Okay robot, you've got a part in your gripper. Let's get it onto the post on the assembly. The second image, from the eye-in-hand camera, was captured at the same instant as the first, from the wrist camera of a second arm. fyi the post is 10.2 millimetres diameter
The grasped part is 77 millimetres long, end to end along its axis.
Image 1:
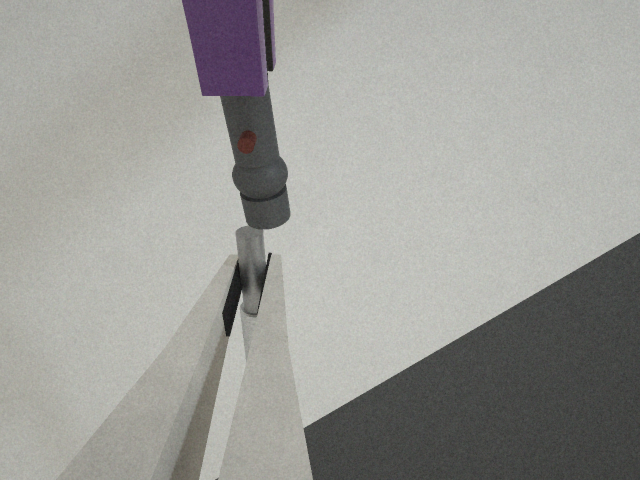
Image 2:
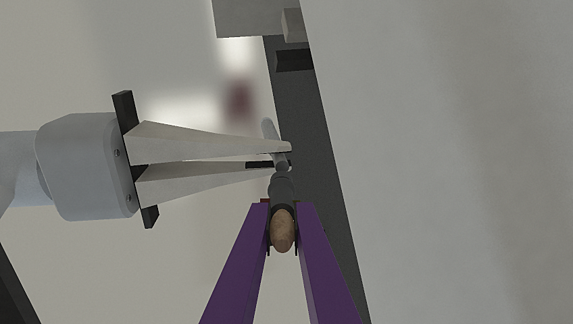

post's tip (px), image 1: (249, 231)
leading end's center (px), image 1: (268, 217)
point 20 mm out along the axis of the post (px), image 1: (244, 179)
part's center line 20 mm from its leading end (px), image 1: (258, 165)
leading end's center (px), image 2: (281, 181)
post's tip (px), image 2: (282, 167)
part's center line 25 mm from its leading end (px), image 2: (281, 196)
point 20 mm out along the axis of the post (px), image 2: (286, 179)
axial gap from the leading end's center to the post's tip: 7 mm
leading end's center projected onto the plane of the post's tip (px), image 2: (280, 177)
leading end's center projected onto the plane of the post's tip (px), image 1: (269, 233)

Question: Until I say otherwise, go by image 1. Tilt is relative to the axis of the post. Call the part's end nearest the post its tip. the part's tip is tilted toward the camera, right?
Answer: no

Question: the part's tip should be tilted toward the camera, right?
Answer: yes

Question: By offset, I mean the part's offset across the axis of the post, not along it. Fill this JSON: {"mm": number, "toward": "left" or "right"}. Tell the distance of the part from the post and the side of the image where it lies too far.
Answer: {"mm": 7, "toward": "right"}

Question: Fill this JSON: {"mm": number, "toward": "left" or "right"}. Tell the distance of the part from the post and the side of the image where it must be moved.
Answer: {"mm": 7, "toward": "left"}

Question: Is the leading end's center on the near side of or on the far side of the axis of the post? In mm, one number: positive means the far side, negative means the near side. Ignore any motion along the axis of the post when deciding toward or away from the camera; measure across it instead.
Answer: -3

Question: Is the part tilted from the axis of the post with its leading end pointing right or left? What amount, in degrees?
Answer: 6° right

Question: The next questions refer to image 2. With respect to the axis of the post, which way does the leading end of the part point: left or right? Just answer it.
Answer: right

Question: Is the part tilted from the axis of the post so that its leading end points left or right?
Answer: right
